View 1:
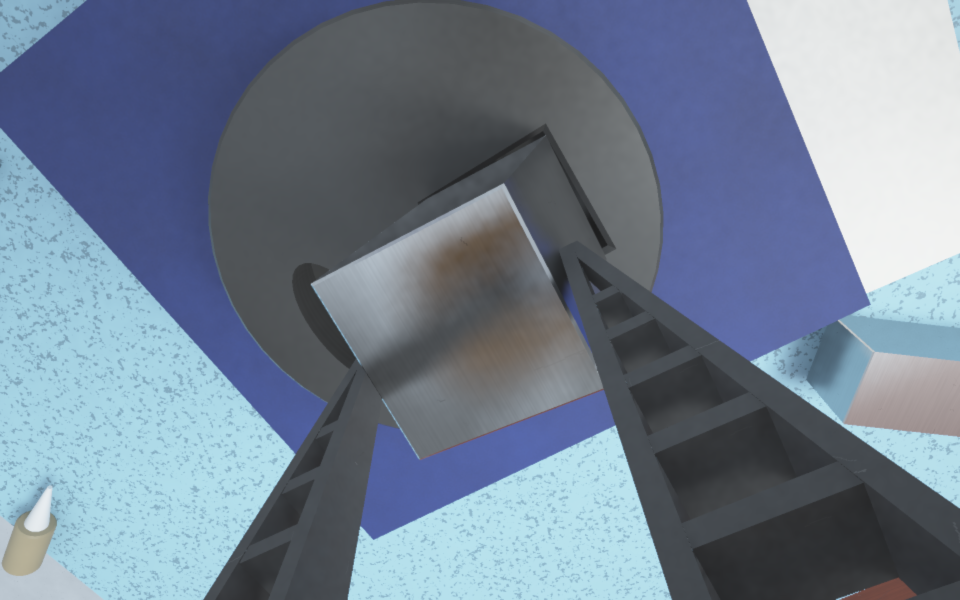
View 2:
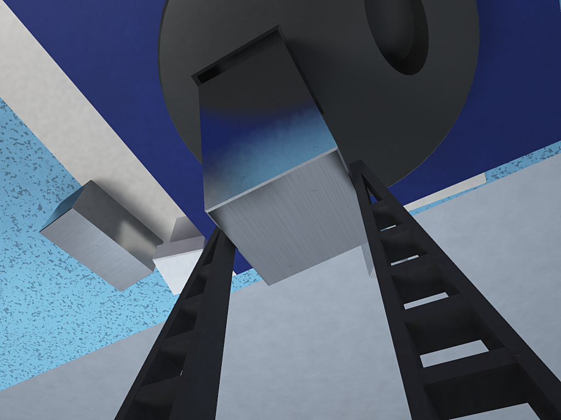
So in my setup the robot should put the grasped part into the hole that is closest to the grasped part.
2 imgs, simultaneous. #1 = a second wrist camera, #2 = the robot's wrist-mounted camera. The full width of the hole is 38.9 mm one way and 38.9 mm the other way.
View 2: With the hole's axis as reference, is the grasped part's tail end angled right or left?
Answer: Right
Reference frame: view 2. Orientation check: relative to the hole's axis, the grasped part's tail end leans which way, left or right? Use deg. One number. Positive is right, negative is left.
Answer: +9
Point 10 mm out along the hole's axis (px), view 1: (519, 237)
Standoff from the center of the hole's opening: 5 mm
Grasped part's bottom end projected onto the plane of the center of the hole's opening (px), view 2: (261, 97)
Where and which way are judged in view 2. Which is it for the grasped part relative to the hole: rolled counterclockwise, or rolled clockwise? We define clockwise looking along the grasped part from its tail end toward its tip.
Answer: Clockwise
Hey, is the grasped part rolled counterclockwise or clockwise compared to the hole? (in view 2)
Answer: Clockwise
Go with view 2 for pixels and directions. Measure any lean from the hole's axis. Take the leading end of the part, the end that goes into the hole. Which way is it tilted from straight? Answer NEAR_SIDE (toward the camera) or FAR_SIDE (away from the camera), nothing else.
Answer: NEAR_SIDE
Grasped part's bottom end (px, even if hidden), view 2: (260, 101)
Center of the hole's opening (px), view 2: (259, 95)
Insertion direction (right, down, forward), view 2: [-0.02, -0.58, 0.81]
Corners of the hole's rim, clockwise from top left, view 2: (196, 77), (277, 30), (319, 112), (244, 150)
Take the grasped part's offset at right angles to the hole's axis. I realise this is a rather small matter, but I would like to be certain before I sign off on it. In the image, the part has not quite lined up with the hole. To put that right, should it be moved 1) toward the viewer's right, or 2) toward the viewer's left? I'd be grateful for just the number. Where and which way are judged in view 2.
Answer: 2
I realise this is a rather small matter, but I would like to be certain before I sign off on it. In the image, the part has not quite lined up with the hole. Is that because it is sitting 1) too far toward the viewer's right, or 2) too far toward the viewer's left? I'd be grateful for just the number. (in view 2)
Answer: 1
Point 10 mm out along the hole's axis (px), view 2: (259, 103)
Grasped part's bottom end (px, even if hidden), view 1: (516, 227)
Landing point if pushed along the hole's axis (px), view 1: (515, 222)
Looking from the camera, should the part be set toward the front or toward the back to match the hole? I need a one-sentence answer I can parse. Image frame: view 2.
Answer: It should be set toward the front.
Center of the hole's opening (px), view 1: (518, 226)
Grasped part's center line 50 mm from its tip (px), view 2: (281, 168)
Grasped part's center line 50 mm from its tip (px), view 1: (486, 282)
